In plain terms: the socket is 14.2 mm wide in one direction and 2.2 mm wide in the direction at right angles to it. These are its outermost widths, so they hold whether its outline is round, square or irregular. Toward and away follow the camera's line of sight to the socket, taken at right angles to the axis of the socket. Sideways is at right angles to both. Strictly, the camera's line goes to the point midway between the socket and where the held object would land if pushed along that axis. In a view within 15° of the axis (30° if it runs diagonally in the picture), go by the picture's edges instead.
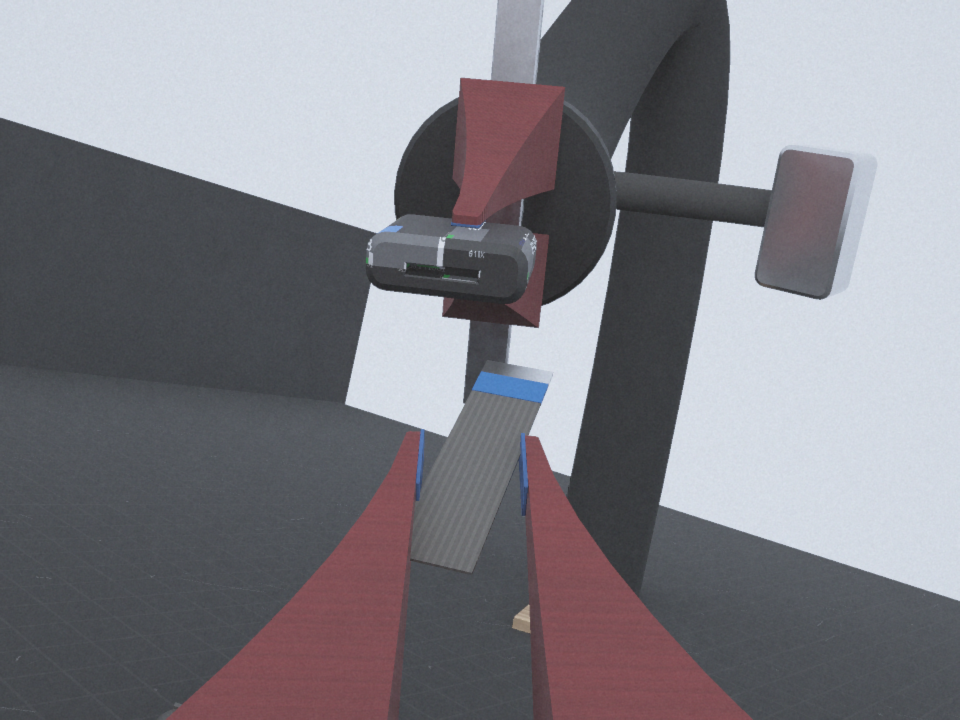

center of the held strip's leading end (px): (519, 367)
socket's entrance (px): (441, 273)
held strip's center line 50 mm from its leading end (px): (434, 553)
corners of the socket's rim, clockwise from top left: (405, 263), (478, 271), (477, 282), (405, 274)
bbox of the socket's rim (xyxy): [405, 263, 478, 282]
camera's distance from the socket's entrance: 18.3 cm
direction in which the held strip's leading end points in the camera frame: [0.28, -0.54, 0.79]
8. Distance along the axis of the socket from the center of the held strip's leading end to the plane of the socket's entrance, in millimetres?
Unclear when looking along the axis: roughly 0 to 18 mm. A look from the side would help.
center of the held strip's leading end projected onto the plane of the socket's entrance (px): (522, 357)
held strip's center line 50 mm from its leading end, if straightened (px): (489, 473)
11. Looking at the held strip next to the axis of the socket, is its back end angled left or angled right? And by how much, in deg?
left, 1°
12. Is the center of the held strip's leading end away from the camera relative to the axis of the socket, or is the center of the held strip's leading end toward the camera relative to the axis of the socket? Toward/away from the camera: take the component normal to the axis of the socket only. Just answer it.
away
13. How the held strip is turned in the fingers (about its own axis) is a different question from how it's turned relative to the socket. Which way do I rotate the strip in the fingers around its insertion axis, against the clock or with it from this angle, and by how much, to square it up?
With the clock, 2°
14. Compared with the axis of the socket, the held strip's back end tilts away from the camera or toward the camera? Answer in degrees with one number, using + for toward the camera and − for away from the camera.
-19
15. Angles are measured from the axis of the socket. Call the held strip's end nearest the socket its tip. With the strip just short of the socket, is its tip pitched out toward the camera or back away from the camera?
Out toward the camera
